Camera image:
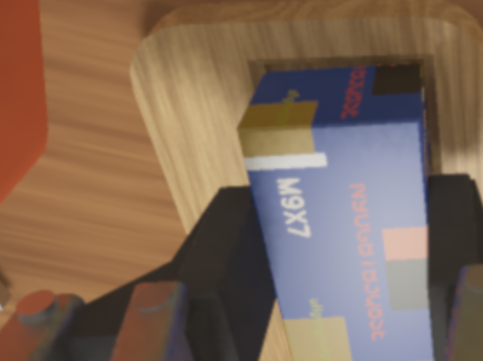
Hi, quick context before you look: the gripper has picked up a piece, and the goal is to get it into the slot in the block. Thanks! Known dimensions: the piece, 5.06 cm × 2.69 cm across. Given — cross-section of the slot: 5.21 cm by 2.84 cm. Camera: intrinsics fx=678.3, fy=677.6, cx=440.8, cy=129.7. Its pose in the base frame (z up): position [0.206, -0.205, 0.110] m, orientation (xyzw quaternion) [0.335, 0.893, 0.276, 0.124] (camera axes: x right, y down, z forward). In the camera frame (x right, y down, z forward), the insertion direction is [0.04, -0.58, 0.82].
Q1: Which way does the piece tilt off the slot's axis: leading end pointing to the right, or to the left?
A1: left
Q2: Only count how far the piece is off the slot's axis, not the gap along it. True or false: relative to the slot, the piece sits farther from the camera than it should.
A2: False
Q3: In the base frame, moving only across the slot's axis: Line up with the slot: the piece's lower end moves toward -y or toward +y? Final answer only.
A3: +y
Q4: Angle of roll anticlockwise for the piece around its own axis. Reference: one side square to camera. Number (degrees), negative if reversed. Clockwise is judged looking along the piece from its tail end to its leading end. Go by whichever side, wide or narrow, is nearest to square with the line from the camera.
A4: 14
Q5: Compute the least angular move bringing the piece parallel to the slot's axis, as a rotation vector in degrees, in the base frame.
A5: [-2, 6, 0]
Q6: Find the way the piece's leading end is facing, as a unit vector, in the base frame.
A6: [0.10, 0.03, -0.99]
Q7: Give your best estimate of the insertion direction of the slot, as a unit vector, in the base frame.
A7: [0.00, 0.00, -1.00]
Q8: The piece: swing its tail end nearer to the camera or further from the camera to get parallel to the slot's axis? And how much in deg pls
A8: further, 6 degrees
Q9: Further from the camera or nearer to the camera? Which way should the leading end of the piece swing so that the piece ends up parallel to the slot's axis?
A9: nearer
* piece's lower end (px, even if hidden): (360, 187)
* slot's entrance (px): (360, 183)
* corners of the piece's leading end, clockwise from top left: (268, 73), (419, 64), (436, 282), (312, 289)
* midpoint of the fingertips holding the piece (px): (351, 229)
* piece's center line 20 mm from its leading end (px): (349, 257)
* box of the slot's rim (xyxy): [260, 64, 440, 276]
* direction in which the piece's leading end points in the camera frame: [-0.02, -0.50, 0.87]
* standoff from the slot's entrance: 3.2 mm
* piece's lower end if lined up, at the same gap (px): (357, 193)
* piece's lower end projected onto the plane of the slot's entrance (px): (362, 177)
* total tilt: 6 degrees
